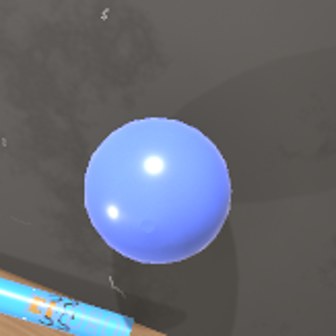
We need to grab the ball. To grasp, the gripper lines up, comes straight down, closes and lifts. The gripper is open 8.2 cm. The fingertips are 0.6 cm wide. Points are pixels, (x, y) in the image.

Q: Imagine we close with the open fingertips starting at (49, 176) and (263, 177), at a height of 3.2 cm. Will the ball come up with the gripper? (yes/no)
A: yes
